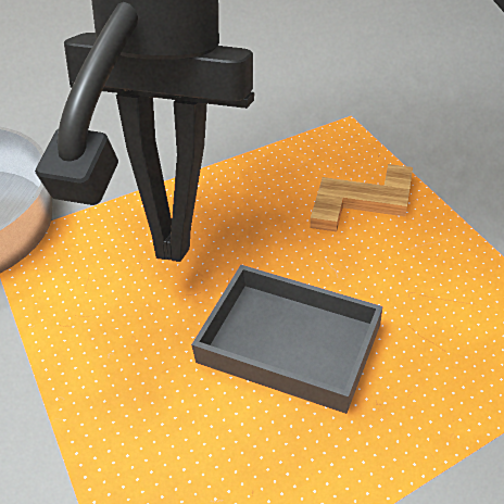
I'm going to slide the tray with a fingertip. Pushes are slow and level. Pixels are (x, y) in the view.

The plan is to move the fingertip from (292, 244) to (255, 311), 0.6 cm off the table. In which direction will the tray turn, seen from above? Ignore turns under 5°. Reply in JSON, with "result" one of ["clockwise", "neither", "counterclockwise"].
{"result": "counterclockwise"}
